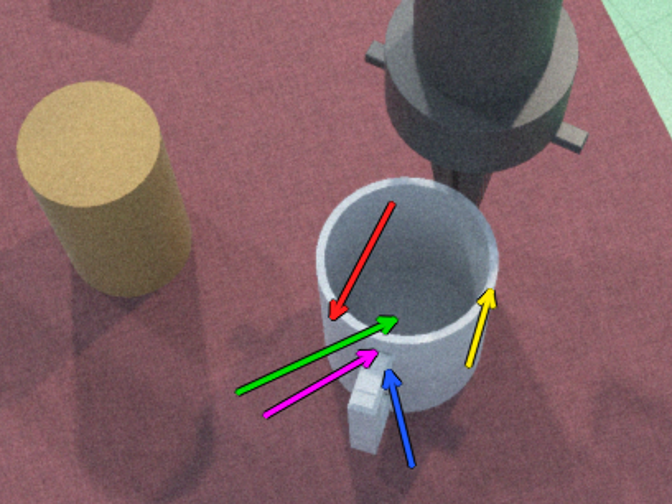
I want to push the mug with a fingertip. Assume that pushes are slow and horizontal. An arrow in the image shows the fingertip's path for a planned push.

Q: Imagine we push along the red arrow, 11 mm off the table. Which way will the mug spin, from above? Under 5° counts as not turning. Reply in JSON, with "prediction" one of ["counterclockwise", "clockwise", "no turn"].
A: {"prediction": "counterclockwise"}
